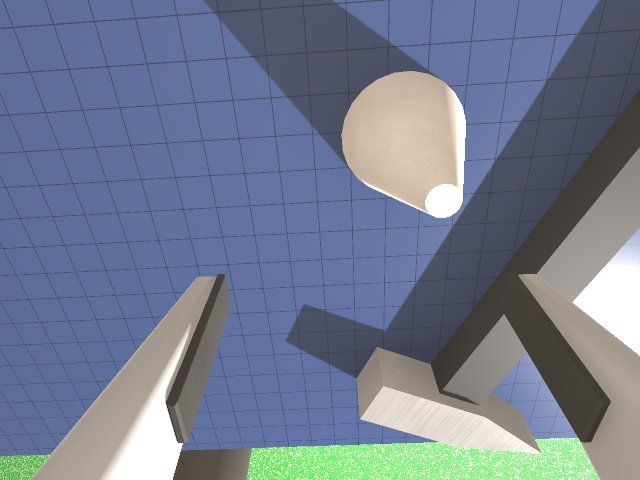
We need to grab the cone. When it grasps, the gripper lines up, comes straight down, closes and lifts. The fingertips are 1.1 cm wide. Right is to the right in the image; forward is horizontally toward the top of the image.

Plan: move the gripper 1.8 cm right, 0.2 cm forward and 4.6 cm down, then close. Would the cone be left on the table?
Yes
